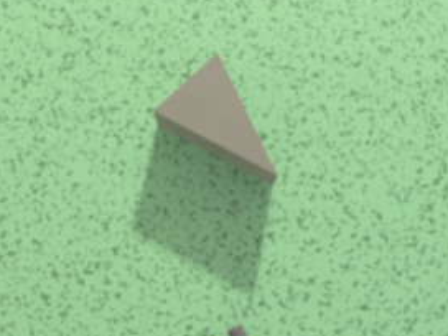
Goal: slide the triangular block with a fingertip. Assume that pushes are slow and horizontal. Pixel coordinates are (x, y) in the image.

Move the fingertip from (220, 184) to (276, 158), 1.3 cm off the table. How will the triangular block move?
It slides, and turns counterclockwise by about 30° (seen from above).
